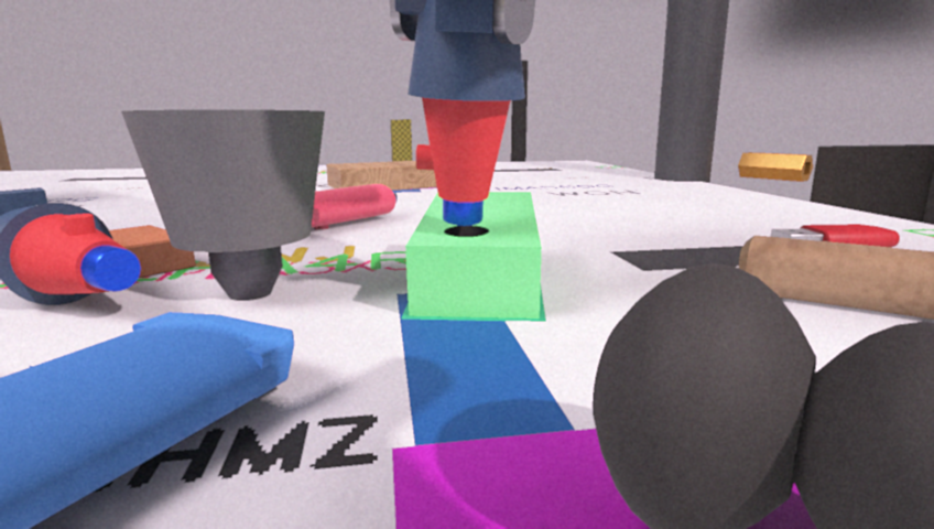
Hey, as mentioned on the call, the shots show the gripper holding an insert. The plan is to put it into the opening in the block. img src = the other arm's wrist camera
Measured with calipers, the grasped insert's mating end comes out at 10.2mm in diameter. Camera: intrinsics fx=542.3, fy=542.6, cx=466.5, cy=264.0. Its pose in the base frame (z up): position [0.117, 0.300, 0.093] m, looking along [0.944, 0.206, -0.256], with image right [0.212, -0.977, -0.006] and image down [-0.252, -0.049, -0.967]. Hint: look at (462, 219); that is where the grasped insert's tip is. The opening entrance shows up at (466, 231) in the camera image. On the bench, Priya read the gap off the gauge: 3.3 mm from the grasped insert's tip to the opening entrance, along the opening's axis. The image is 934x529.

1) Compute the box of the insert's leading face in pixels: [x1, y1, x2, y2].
[443, 214, 481, 225]

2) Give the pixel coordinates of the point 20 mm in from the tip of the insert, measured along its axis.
(465, 137)

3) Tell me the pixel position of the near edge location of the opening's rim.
(466, 237)

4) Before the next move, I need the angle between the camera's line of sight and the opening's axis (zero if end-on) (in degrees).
74

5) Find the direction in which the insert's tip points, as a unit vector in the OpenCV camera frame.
[-0.03, 0.93, 0.37]

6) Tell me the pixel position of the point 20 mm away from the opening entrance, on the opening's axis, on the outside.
(465, 150)

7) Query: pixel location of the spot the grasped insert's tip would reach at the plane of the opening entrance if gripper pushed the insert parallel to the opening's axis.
(462, 232)

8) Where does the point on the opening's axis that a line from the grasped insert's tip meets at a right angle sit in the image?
(466, 218)

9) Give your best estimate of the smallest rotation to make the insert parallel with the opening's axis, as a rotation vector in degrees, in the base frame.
[-3, 2, 0]

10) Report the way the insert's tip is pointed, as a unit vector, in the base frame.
[0.11, 0.06, -0.99]

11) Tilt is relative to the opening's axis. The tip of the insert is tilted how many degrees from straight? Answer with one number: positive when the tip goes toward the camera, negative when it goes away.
-2°

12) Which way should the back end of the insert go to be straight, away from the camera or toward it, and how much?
Away from the camera, 2 degrees.

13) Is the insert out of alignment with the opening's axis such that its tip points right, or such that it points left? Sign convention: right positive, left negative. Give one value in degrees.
-2

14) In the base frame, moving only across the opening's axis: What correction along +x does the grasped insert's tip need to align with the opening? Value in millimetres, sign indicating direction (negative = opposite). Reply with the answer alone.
1.6

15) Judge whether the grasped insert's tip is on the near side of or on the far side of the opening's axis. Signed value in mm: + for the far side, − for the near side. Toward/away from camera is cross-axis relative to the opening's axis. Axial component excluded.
-1.4
